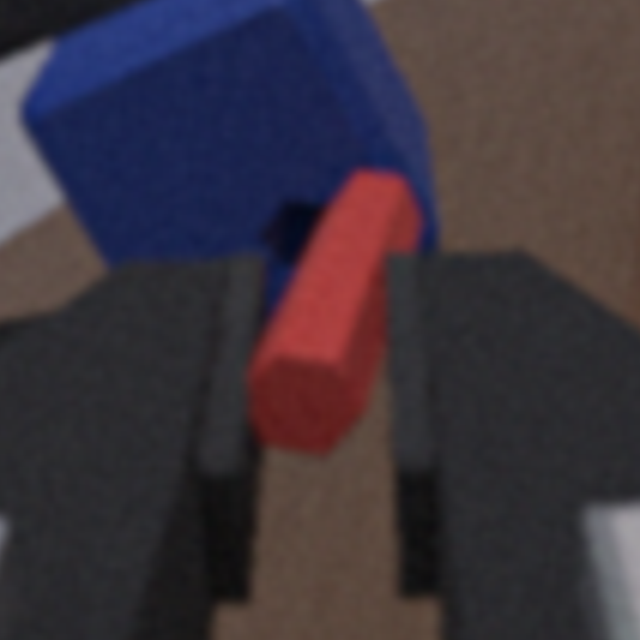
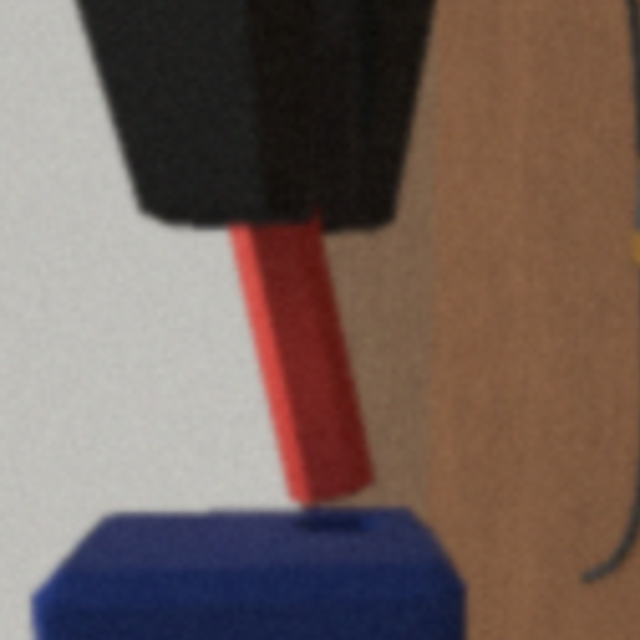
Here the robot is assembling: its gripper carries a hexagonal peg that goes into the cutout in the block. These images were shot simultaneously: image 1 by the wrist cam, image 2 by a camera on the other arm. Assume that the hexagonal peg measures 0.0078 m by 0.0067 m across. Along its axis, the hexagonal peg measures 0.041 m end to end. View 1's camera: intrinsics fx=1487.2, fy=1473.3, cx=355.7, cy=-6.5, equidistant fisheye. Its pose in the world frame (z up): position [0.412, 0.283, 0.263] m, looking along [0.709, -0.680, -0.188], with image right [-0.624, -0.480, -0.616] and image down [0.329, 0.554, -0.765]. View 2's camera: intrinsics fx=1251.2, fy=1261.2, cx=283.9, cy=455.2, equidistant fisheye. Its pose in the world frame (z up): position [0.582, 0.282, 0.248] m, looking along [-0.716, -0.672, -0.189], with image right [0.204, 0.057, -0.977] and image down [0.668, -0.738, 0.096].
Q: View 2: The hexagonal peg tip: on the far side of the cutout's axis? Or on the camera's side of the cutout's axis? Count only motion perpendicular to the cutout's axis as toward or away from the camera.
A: far side

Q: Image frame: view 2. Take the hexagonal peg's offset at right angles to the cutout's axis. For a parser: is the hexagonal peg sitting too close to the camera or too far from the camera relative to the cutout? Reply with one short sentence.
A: It is too far from the camera.
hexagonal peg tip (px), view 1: (376, 212)

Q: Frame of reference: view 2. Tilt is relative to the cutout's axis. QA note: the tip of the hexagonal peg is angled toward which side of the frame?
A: Right

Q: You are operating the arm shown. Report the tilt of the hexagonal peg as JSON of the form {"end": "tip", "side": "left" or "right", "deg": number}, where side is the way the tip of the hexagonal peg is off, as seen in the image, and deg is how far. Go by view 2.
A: {"end": "tip", "side": "right", "deg": 11}
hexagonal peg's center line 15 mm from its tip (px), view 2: (295, 323)
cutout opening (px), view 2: (338, 523)
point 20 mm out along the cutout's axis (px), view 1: (297, 354)
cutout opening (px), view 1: (305, 238)
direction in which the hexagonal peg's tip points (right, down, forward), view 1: [0.12, -0.14, 0.98]
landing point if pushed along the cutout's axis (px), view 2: (333, 510)
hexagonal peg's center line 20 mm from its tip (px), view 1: (346, 288)
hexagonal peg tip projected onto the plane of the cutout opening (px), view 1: (376, 204)
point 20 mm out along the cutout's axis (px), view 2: (333, 276)
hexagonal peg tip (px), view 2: (333, 493)

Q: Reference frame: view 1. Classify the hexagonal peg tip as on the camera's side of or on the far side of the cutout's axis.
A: camera's side

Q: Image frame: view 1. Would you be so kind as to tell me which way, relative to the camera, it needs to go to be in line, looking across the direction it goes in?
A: Away from the camera
